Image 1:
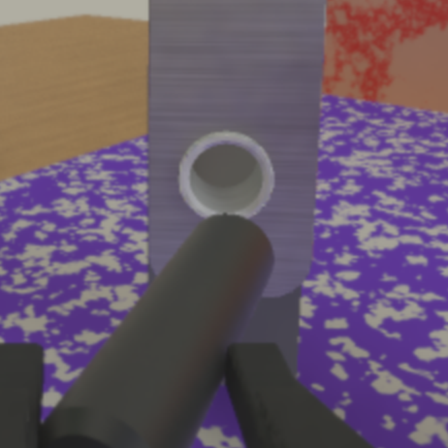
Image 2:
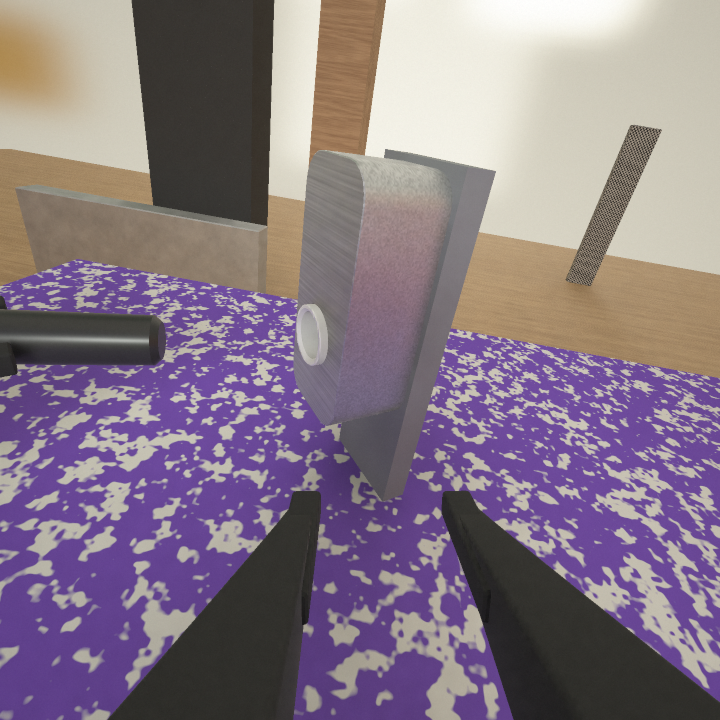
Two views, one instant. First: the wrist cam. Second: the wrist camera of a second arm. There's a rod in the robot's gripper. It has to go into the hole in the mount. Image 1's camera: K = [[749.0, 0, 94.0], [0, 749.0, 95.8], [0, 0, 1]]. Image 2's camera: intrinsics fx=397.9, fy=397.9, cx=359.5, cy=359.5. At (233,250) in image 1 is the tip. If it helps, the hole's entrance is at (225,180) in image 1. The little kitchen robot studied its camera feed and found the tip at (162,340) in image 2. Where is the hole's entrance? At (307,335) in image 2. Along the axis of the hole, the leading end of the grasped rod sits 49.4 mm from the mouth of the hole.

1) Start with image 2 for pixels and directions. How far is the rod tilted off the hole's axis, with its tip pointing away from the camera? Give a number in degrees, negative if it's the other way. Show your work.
If it were straight, the rod would be seen about 87° from end-on
It's seen about 101° from end-on
Its back end leans 101 - 87 = 14° away from the camera, so its tip points towards the camera
Final answer: -14
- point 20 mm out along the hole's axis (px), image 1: (228,209)
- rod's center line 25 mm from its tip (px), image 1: (194,312)
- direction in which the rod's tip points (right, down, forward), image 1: [0.40, -0.21, 0.89]
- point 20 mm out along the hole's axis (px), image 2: (254,341)
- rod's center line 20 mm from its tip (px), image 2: (89,338)
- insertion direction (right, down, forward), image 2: [0.87, -0.13, 0.48]
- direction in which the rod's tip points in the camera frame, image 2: [0.96, 0.01, 0.27]
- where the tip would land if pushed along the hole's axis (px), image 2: (307,326)
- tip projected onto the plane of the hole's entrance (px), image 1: (225,166)
